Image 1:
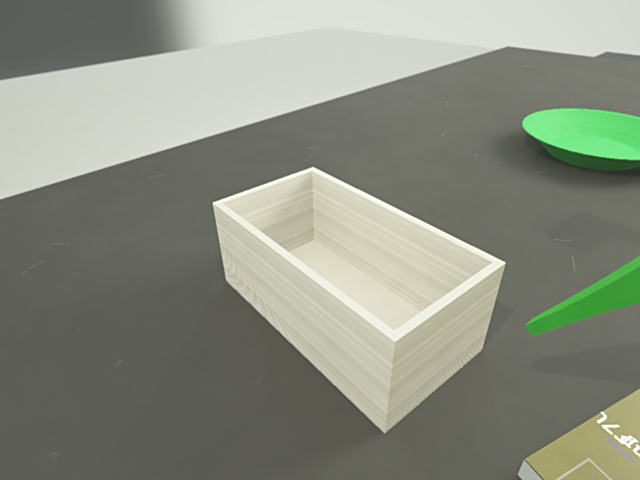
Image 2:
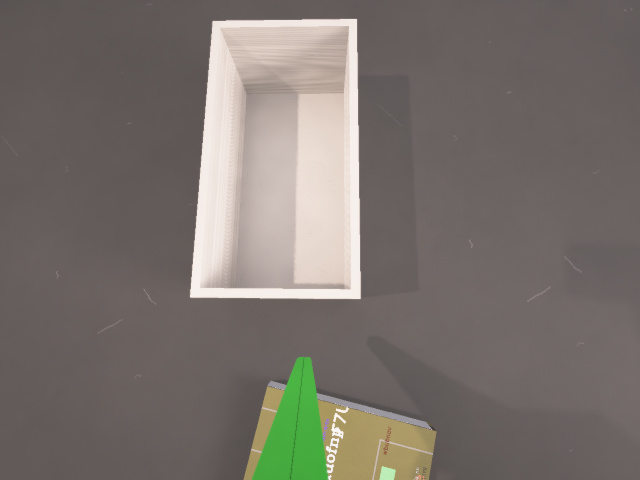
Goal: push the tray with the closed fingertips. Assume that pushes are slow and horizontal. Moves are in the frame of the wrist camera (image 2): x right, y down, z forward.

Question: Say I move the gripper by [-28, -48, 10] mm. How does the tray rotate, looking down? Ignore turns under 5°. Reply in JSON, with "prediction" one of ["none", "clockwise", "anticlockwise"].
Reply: {"prediction": "clockwise"}
